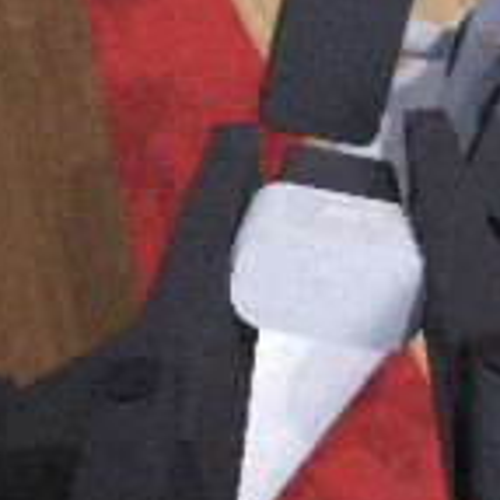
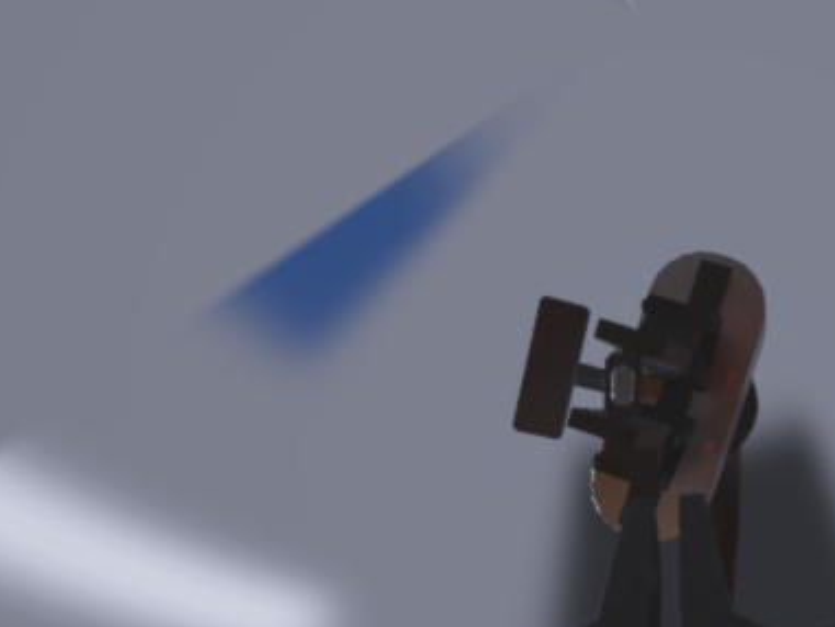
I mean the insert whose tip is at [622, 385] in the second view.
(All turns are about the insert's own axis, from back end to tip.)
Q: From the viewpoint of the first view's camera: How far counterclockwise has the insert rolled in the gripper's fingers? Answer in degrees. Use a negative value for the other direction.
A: -15

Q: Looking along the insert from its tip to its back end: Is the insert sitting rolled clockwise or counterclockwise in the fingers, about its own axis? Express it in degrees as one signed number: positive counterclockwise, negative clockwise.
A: 15

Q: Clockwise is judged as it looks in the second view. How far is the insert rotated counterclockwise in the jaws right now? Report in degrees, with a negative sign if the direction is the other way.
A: 15
